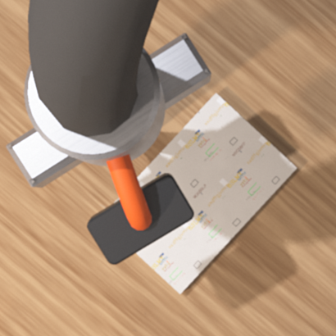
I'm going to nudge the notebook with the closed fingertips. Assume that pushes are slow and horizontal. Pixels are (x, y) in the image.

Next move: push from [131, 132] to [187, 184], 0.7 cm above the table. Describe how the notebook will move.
It slides along with almost no turn.
